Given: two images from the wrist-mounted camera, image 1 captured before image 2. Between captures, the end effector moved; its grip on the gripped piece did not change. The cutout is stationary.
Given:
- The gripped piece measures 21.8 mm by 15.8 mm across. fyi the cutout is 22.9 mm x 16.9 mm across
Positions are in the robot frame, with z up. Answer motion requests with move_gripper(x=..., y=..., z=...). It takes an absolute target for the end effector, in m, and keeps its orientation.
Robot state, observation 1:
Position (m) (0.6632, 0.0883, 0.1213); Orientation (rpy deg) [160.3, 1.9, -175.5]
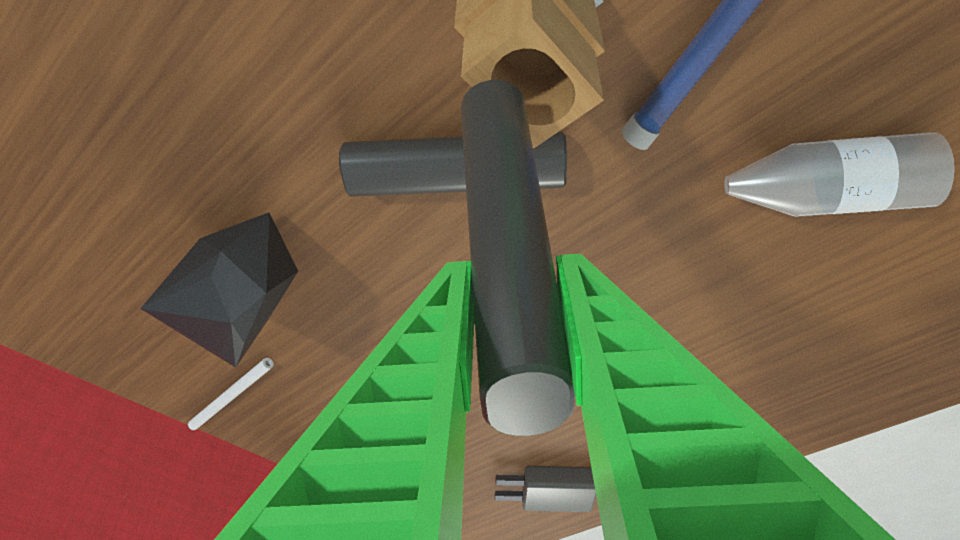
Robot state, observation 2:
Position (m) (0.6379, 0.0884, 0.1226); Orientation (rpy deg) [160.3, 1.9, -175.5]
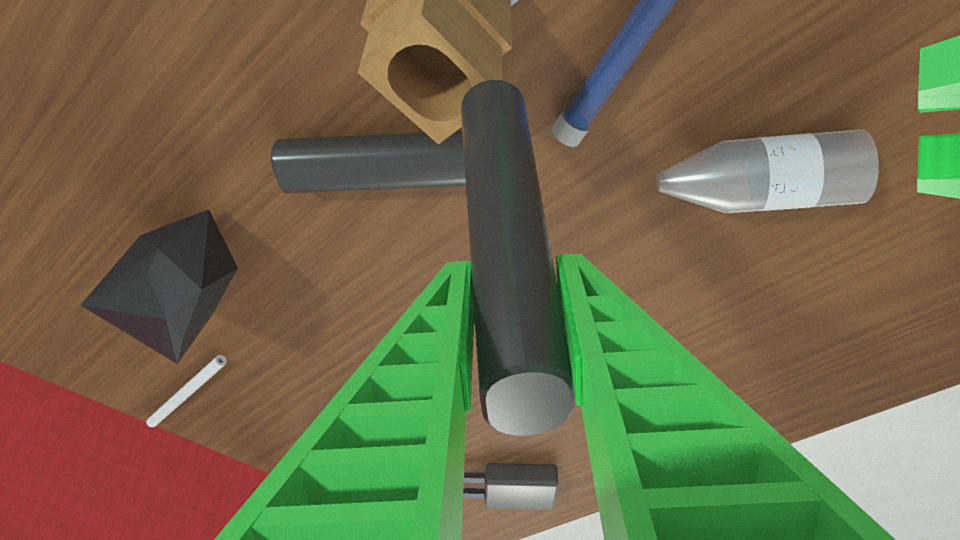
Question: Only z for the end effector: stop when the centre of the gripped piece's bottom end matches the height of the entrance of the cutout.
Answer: move_gripper(x=0.6379, y=0.0884, z=0.1187)
